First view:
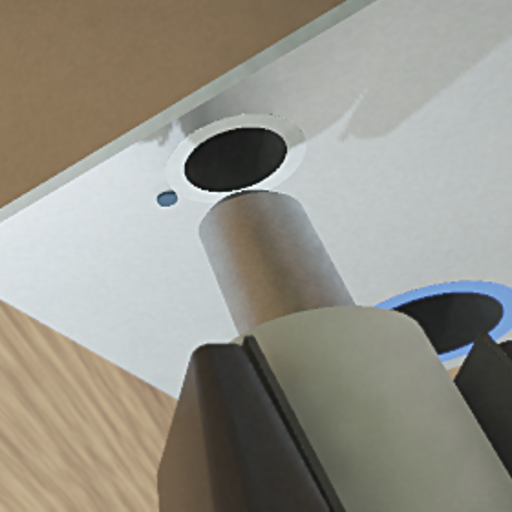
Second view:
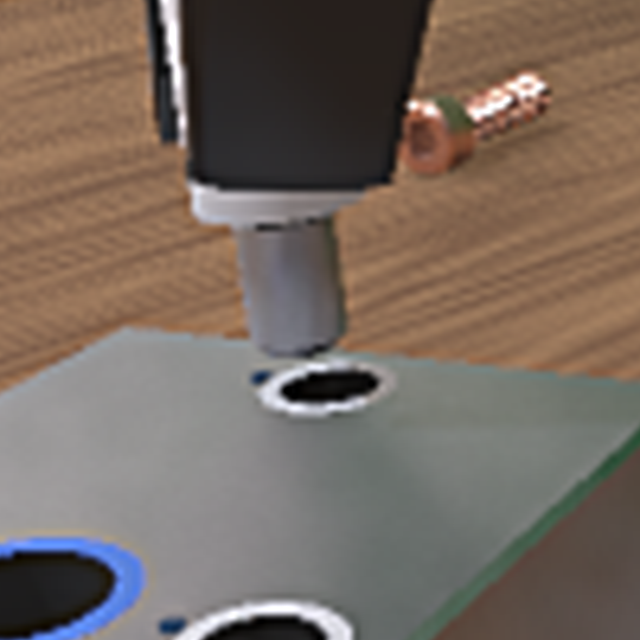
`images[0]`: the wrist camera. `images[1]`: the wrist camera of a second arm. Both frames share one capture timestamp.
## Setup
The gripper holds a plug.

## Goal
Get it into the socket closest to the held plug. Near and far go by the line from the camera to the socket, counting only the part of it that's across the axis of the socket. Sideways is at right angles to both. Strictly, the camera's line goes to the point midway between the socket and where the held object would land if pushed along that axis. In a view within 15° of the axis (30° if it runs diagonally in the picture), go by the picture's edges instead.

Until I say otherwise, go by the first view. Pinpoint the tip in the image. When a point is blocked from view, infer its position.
[244, 210]
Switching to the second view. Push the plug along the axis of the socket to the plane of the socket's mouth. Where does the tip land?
[306, 390]
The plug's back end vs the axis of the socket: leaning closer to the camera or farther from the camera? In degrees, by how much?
0°
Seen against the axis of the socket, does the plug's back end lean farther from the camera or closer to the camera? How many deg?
0°
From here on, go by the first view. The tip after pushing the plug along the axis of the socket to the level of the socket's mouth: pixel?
[227, 175]
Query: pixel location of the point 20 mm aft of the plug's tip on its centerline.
[351, 438]
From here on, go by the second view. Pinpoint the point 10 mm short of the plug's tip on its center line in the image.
[287, 243]
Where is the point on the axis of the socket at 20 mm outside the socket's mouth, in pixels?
[305, 176]
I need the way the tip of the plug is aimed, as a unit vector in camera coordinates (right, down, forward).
[0.13, 0.93, 0.34]
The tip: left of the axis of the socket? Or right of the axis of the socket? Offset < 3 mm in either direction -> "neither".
neither
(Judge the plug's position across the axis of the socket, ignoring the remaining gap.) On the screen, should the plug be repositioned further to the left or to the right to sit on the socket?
It should be repositioned further to the right.
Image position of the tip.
[301, 347]
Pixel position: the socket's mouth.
[329, 386]
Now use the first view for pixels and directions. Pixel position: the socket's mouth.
[234, 160]
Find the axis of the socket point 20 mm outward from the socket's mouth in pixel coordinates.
[338, 365]
